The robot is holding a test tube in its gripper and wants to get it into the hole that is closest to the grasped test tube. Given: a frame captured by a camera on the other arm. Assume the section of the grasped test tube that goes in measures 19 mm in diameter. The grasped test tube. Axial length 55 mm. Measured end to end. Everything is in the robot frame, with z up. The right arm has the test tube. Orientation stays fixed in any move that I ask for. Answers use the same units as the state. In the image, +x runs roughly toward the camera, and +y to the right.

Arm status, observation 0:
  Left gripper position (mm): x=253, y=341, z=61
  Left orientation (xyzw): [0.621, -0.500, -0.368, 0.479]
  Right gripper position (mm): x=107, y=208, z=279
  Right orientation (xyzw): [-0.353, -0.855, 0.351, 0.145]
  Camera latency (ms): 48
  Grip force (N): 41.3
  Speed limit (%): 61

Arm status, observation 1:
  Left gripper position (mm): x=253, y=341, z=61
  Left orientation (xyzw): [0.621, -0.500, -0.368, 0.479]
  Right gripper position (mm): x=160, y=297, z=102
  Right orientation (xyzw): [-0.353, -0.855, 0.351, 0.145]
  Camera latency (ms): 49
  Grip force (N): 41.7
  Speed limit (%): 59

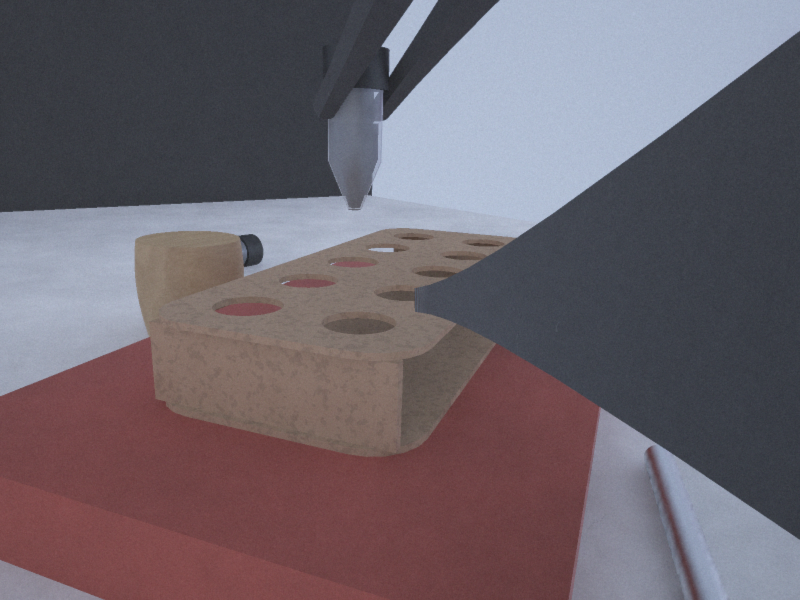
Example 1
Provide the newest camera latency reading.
49 ms
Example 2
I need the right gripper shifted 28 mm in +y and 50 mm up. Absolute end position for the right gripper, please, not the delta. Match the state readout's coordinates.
x=160, y=325, z=152
